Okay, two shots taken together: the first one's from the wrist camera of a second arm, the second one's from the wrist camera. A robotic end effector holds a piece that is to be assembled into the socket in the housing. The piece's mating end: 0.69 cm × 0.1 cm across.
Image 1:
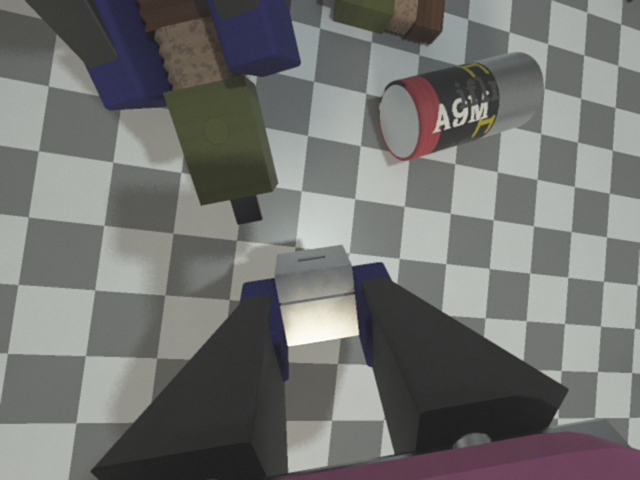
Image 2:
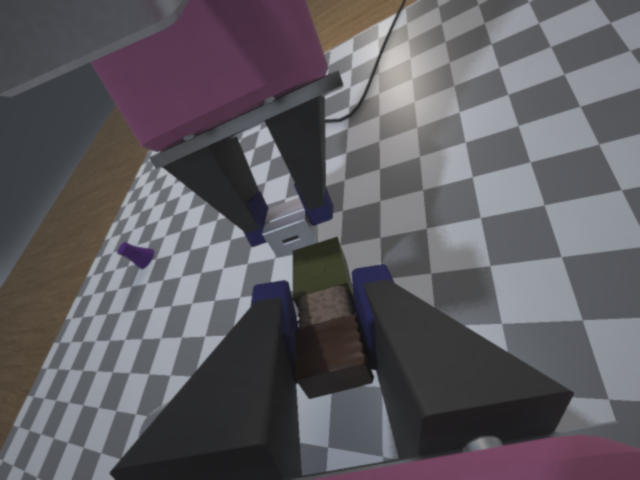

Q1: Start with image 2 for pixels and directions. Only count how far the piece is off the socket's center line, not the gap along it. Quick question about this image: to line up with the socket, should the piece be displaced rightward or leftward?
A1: It should be displaced leftward.
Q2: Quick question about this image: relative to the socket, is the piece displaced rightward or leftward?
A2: It's displaced rightward.
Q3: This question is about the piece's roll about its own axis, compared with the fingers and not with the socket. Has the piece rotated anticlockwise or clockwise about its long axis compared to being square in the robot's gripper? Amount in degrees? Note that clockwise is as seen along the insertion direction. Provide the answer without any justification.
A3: anticlockwise, 12°
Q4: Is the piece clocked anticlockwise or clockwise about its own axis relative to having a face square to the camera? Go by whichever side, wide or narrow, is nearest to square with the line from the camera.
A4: anticlockwise
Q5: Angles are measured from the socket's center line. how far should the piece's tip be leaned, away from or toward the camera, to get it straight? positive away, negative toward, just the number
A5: -2°
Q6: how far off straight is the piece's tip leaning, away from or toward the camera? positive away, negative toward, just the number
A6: +2°
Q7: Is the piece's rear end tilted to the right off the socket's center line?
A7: yes
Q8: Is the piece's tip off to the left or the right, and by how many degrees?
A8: The left, 3°
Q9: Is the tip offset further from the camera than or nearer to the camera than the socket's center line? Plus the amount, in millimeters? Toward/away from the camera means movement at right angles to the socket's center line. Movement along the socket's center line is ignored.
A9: nearer, 8.4 mm
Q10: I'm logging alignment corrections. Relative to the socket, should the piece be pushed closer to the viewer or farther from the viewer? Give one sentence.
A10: It should be pushed farther from the viewer.
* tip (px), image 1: (250,222)
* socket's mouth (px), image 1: (311,257)
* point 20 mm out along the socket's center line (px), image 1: (301,189)
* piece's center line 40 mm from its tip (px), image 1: (202,51)
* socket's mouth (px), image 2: (290,239)
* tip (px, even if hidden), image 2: (318,244)
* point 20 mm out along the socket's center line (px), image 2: (287,269)
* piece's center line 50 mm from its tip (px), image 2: (331,352)
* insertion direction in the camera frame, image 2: [-0.01, -0.58, 0.81]
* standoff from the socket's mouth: 13.6 mm
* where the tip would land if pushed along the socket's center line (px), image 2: (318,225)
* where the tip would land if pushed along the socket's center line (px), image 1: (260,268)
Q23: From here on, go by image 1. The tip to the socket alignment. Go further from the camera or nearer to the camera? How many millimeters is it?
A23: further, 0.8 mm
